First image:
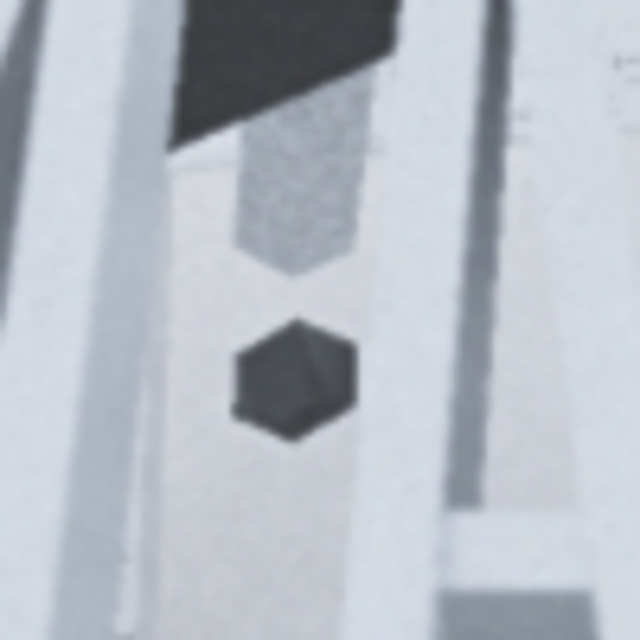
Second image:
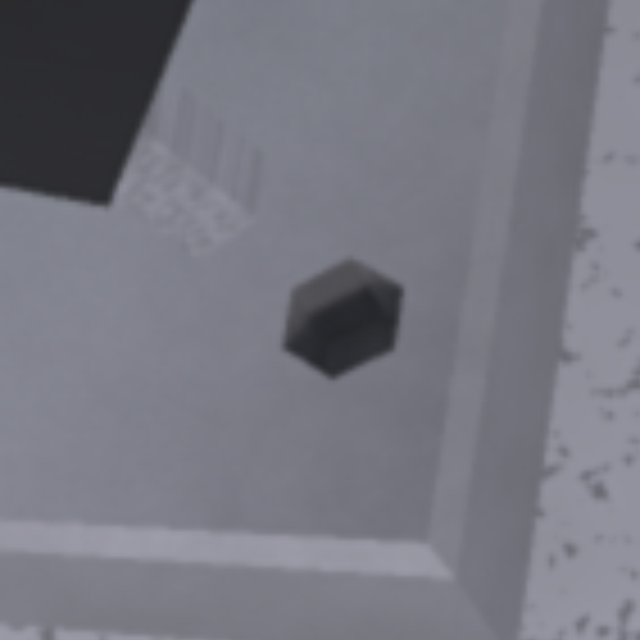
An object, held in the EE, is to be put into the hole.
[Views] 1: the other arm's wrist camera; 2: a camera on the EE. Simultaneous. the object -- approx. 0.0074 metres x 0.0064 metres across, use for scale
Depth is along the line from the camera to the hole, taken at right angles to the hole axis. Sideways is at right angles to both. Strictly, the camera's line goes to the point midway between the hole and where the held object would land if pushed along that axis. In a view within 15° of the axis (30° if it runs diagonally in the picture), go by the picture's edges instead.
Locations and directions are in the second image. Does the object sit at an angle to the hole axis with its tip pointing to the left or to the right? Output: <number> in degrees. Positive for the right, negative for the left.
14

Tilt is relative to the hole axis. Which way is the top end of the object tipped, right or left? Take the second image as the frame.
It's tipped left.

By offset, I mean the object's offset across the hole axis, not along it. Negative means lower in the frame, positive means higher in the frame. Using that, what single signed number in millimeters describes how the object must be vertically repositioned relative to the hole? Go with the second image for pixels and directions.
-1 mm

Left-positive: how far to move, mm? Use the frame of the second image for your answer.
-3 mm

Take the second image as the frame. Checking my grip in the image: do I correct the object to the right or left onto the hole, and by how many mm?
Right, 3 mm

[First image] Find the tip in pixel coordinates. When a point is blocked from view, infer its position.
(293, 224)

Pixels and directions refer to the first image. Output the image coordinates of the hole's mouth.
(295, 380)

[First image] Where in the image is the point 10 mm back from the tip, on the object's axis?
(304, 119)

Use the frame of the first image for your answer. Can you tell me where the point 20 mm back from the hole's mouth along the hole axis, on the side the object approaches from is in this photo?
(222, 193)

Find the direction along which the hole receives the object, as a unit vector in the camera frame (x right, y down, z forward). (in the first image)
[0.07, 0.55, 0.83]

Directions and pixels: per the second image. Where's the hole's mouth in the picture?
(342, 318)

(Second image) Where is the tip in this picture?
(215, 198)

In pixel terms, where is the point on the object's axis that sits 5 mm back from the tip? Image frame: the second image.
(167, 161)

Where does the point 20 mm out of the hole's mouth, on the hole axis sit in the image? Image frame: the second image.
(250, 170)

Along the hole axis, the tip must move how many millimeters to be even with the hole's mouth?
17 mm

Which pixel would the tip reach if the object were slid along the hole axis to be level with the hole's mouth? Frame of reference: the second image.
(293, 316)

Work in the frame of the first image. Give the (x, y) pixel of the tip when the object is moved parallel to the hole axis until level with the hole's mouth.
(350, 377)
